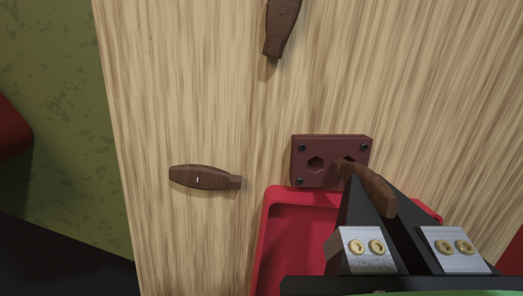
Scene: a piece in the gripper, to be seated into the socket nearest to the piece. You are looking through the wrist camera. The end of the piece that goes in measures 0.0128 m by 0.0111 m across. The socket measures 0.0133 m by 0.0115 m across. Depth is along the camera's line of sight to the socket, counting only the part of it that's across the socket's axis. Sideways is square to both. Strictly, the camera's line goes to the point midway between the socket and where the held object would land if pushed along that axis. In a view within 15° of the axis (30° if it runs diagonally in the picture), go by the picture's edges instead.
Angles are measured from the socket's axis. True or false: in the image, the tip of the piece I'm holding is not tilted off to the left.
False

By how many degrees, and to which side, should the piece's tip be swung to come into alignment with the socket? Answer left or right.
3.7 degrees, right

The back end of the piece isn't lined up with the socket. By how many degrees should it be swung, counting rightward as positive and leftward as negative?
-3.7°

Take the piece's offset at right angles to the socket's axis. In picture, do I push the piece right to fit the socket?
Yes

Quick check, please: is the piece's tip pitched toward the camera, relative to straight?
No

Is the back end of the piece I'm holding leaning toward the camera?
Yes.
